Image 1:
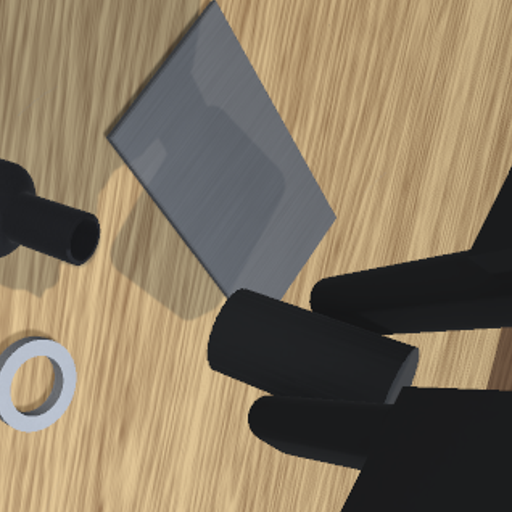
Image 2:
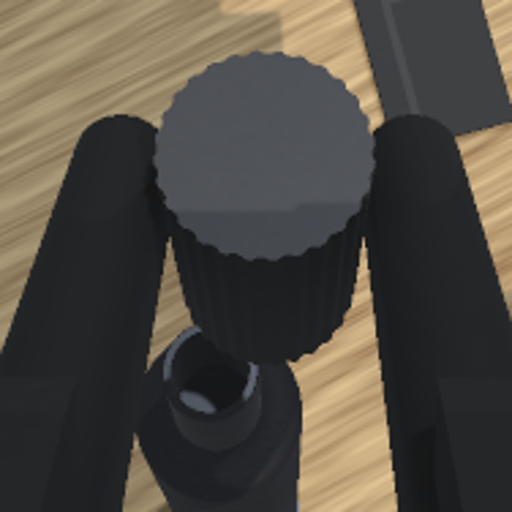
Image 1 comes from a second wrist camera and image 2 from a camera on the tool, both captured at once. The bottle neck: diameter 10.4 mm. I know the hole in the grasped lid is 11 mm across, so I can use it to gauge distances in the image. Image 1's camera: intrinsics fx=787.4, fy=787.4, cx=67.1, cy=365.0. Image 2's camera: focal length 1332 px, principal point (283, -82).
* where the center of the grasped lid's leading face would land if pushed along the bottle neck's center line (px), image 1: (67, 268)
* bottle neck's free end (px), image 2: (210, 370)
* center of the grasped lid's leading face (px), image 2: (268, 276)
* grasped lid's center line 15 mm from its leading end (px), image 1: (313, 361)
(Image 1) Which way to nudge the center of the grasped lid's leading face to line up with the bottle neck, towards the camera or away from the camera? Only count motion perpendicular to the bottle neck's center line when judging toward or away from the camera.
away
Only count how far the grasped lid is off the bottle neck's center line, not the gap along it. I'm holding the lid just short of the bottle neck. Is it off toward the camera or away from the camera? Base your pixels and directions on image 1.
It's off toward the camera.
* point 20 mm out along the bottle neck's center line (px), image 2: (200, 321)
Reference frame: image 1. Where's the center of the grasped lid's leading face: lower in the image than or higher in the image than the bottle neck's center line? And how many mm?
6.2 mm lower
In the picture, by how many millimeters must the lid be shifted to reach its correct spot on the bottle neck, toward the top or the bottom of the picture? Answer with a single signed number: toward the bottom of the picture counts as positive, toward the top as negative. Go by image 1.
-6.2 mm
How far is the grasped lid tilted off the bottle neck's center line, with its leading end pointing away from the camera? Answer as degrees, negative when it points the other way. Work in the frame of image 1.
0.0
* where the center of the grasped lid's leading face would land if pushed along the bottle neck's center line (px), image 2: (271, 372)
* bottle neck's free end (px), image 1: (84, 239)
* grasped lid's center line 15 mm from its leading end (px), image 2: (266, 218)
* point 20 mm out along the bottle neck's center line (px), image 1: (171, 270)
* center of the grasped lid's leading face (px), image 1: (229, 329)
